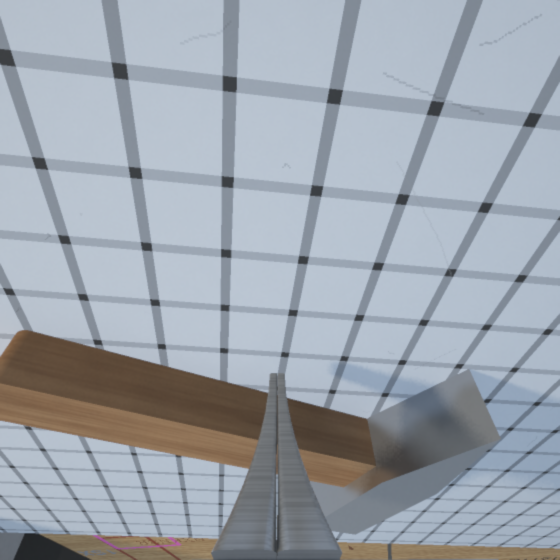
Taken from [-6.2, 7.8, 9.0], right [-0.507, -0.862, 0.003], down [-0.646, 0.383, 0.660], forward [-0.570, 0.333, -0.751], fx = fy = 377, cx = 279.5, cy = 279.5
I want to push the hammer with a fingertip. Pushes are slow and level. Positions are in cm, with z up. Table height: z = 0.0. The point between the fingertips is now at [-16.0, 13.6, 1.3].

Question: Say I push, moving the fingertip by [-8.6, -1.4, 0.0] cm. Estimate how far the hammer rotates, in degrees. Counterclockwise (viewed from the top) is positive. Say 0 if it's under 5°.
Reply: -16

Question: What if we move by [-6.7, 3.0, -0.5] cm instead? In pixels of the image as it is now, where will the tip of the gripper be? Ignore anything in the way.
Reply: [294, 455]

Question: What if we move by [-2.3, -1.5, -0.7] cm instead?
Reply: [341, 379]
